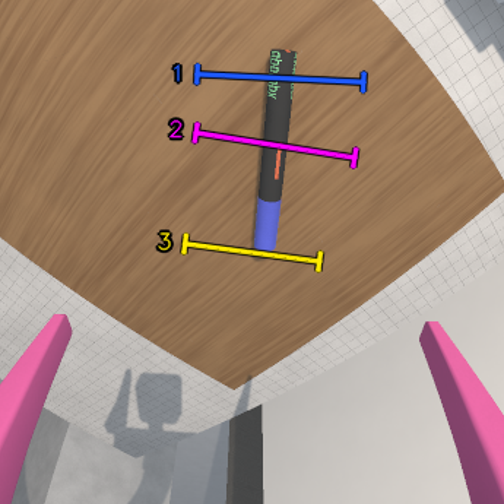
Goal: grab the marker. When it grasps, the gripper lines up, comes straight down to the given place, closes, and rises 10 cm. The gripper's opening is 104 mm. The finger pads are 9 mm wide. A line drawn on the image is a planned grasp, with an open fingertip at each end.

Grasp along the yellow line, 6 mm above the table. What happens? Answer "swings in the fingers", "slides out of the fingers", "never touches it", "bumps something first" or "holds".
never touches it
